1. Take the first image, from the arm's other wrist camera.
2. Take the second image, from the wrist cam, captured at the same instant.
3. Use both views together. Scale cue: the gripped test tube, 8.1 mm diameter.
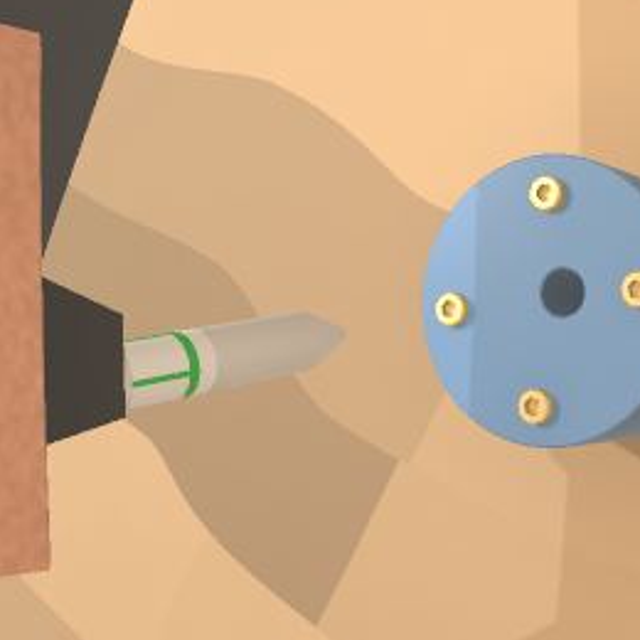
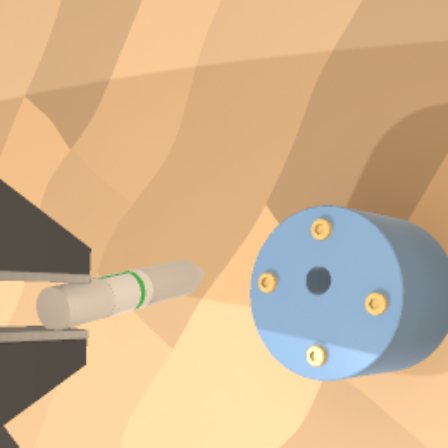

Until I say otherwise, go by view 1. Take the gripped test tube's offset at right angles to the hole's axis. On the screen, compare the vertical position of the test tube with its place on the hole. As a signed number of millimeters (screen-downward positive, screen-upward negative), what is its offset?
+9.3 mm
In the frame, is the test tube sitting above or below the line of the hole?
Below
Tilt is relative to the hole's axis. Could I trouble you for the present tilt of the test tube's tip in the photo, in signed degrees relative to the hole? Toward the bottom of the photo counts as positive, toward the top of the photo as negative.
-10.0°
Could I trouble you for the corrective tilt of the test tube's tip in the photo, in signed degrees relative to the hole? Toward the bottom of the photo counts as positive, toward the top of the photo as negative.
+10.0°
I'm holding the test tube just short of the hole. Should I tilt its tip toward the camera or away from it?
Away from the camera.
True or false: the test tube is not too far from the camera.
True
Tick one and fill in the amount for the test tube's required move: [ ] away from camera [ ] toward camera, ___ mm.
Away from camera, 1.4 mm
